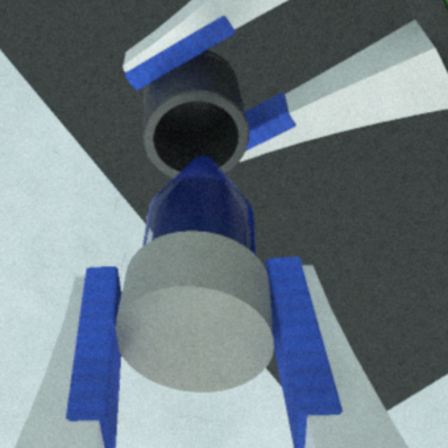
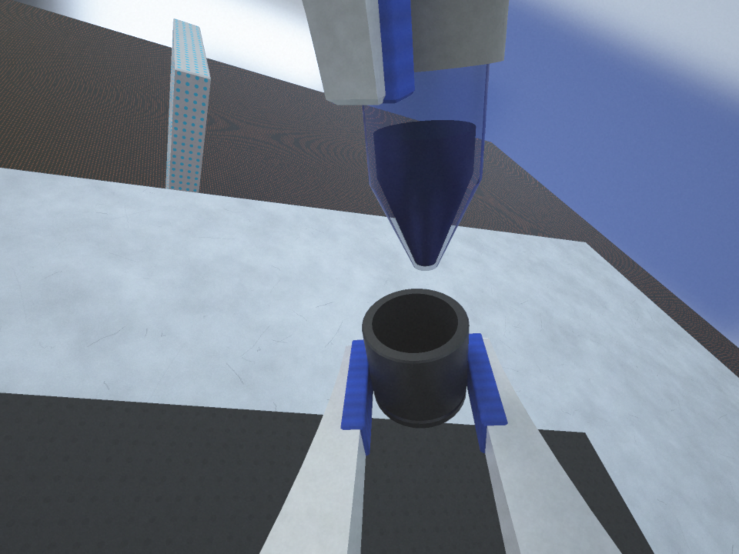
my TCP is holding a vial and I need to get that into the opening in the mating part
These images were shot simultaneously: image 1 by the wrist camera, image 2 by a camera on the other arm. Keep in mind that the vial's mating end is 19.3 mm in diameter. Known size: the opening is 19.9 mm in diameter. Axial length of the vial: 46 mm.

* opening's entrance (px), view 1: [195, 139]
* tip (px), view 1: [203, 165]
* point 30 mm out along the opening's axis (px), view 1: [203, 219]
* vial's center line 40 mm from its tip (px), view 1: [194, 313]
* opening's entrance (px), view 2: [414, 320]
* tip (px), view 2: [425, 264]
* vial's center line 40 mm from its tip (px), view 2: [422, 20]
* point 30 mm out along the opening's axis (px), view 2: [405, 202]
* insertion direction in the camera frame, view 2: [0.13, 0.80, 0.59]
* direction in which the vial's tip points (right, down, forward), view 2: [0.09, 0.85, 0.51]
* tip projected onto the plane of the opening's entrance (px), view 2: [428, 328]
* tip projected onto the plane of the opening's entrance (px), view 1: [198, 123]

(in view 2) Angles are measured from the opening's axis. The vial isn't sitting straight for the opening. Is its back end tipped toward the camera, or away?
Away

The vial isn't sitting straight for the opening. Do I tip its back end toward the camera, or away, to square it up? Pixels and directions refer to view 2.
Toward

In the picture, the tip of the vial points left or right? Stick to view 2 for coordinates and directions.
left

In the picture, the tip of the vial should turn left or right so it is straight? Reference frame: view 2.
right

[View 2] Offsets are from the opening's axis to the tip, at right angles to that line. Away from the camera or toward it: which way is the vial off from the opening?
toward

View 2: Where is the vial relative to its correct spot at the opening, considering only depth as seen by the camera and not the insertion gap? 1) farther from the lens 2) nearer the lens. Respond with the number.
2

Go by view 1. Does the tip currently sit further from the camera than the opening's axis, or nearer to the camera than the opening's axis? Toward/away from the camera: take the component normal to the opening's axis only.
nearer
